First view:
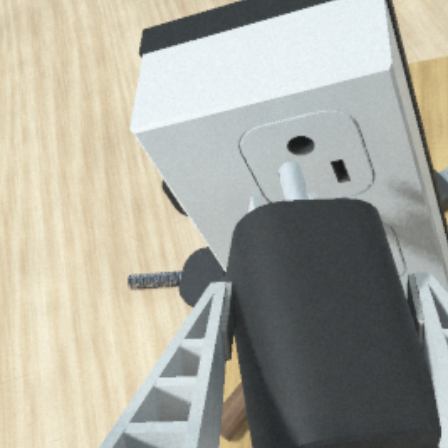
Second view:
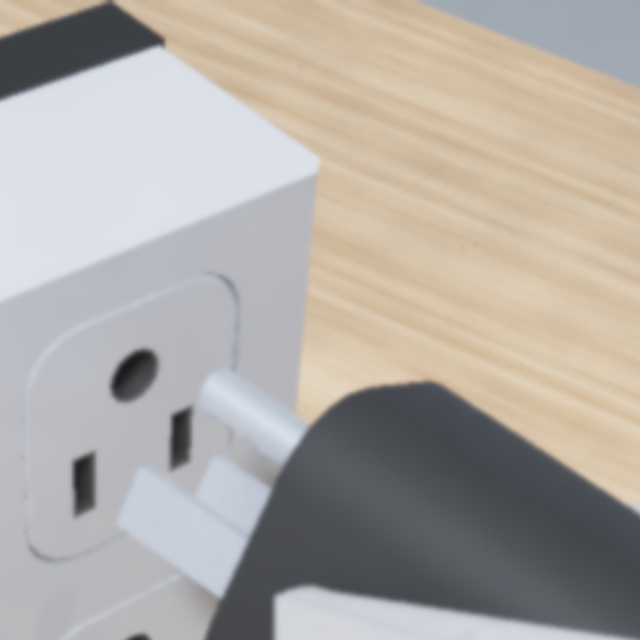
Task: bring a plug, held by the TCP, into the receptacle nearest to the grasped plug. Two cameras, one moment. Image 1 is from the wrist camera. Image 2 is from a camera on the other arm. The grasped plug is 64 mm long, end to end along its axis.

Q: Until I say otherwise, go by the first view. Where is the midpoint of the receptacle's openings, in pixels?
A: (308, 162)

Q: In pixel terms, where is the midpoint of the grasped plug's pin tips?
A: (284, 186)

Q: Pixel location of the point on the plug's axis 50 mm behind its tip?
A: (335, 399)

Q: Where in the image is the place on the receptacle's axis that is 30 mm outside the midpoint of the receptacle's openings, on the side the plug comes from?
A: (310, 269)

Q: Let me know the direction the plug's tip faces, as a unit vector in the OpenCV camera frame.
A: [-0.15, -0.81, 0.57]

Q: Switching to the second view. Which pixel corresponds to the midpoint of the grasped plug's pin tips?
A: (187, 441)

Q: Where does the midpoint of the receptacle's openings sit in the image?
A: (134, 422)

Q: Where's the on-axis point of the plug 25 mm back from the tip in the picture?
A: (388, 579)

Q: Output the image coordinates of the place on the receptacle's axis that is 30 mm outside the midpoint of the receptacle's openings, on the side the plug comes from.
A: (329, 583)

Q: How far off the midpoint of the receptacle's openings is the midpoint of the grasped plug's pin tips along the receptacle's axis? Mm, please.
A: 12 mm

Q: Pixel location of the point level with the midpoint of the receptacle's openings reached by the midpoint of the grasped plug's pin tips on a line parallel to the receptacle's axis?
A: (108, 376)

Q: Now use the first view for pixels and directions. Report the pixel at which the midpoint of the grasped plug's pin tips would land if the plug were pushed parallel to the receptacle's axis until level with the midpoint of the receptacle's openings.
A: (284, 145)

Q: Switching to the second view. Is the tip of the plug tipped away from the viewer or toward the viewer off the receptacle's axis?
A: Toward

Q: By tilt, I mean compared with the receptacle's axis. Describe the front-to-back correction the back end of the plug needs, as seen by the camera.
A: Leaning toward the camera

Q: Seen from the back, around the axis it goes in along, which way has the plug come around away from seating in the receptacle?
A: Clockwise

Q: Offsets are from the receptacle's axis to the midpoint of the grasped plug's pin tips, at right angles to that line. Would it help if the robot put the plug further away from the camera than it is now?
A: Yes

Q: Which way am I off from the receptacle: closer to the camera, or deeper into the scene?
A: Closer to the camera.

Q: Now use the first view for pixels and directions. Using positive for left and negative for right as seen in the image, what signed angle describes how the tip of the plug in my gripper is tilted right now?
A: 10°

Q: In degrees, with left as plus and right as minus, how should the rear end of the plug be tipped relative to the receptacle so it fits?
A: +10°
